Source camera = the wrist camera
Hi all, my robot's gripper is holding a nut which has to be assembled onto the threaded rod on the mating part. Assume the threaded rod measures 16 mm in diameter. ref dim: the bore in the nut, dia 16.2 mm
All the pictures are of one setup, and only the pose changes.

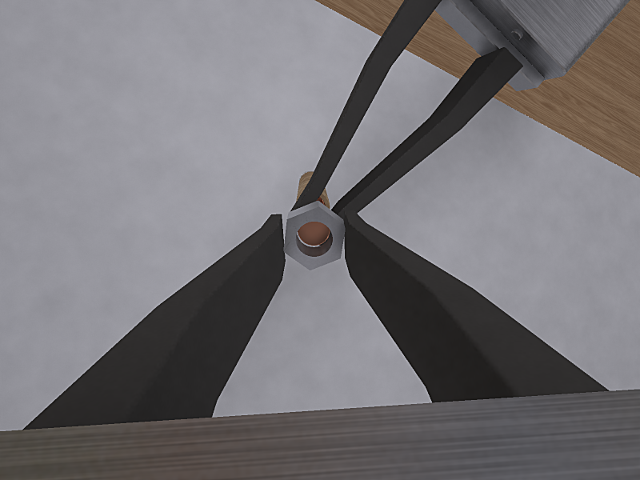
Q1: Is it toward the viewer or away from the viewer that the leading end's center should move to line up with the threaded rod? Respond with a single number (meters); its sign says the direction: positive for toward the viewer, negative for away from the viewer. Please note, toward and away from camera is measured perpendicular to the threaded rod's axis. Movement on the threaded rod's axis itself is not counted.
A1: 0.0001
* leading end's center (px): [313, 230]
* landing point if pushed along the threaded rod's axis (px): [313, 230]
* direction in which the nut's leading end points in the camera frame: [-0.04, -0.30, 0.95]

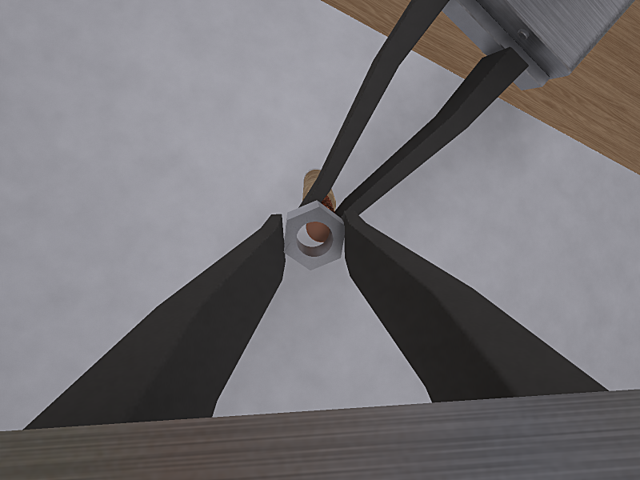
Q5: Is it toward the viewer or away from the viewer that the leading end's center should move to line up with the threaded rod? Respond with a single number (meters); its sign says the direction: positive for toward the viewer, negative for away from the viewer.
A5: 0.0001
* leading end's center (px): [312, 230]
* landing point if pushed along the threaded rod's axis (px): [312, 228]
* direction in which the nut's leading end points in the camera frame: [-0.10, -0.31, 0.94]

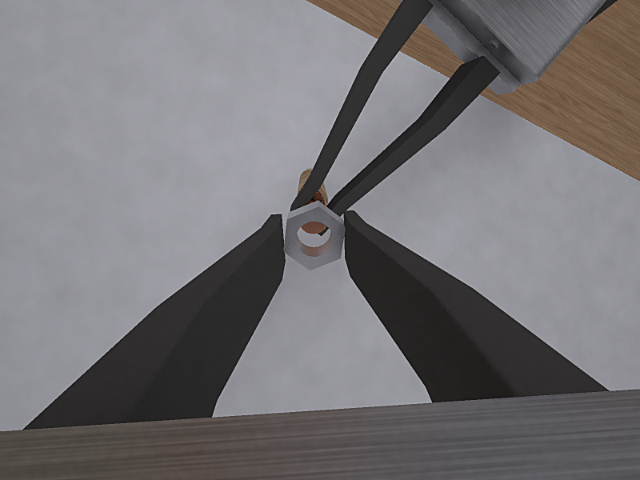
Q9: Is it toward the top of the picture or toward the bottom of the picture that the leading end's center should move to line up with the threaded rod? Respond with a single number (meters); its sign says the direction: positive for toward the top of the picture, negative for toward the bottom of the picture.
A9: 0.0000
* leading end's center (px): [313, 230]
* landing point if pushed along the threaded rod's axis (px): [313, 220]
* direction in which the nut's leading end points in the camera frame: [-0.04, -0.30, 0.95]

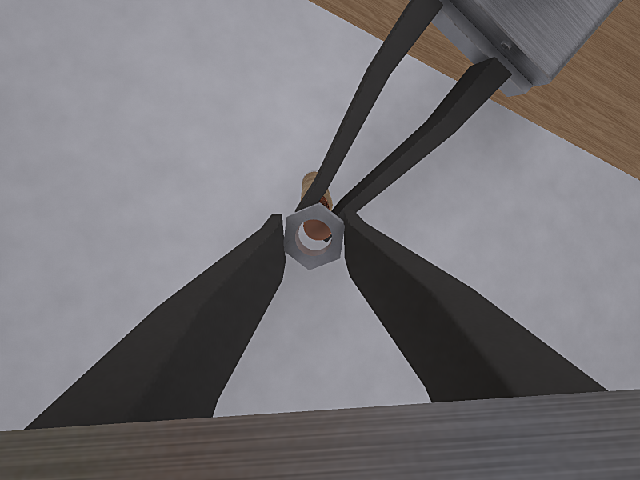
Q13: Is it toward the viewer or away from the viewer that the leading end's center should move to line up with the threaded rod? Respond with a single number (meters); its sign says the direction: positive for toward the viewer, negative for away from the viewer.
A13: -0.0005
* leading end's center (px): [315, 233]
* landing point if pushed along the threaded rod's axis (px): [315, 225]
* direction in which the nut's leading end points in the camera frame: [0.04, -0.16, 0.99]
